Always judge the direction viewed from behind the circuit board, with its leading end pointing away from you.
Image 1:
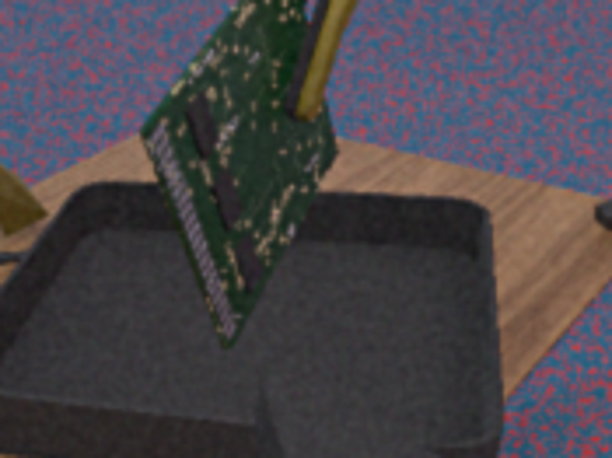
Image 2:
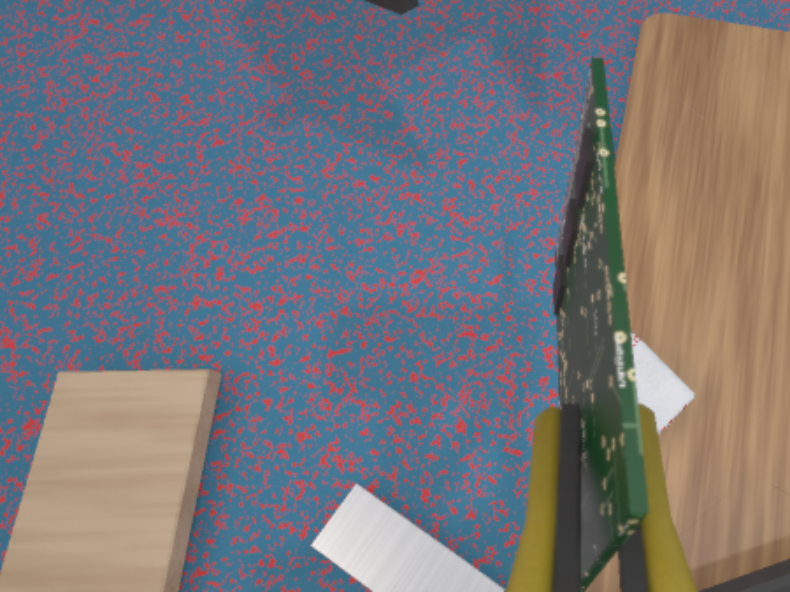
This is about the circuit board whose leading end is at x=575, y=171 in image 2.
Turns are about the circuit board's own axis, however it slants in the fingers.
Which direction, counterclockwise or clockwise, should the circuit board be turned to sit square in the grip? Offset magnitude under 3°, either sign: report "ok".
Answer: counterclockwise
